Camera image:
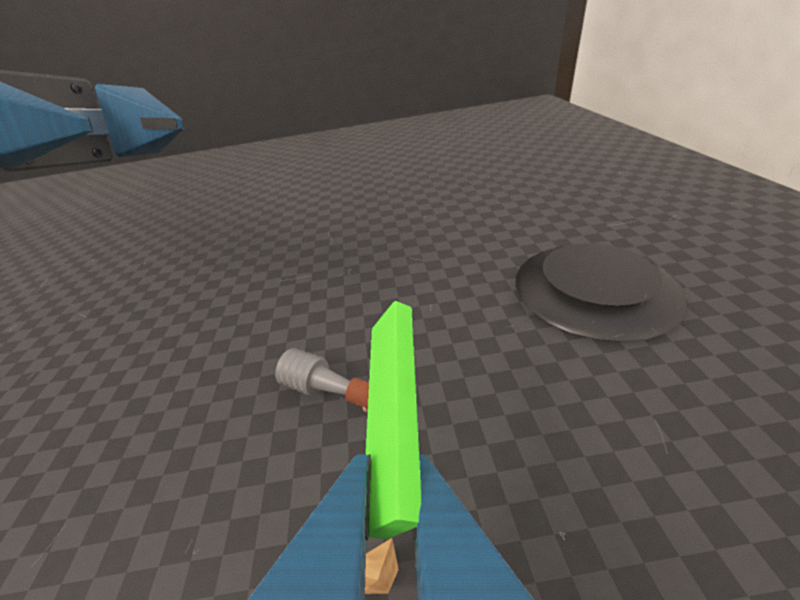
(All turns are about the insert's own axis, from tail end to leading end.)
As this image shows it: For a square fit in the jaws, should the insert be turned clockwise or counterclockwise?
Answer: Counterclockwise
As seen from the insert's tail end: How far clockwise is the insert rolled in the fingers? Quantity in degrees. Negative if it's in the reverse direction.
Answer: 29
